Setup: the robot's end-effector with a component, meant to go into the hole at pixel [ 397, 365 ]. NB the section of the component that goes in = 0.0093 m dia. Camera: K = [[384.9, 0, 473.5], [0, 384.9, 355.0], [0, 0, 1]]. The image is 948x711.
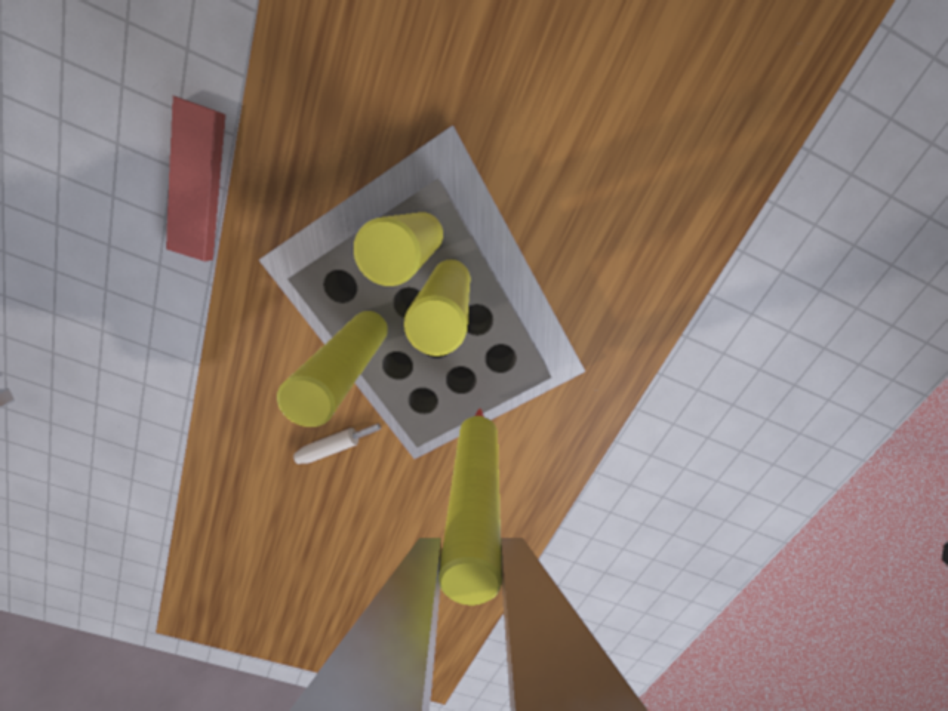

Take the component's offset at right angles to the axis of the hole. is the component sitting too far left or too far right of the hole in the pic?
too far right
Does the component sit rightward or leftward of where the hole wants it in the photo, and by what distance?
Rightward, 42.6 mm
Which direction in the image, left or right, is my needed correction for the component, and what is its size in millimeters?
Left, 42.6 mm
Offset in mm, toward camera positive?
-11.1 mm
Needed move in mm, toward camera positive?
11.1 mm
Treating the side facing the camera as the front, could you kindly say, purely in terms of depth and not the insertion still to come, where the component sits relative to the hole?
Behind it
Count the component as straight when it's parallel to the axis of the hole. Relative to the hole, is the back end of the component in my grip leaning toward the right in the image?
No
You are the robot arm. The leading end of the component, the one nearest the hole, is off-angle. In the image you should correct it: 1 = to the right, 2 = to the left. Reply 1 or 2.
2
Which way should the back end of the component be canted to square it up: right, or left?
It should be canted right.
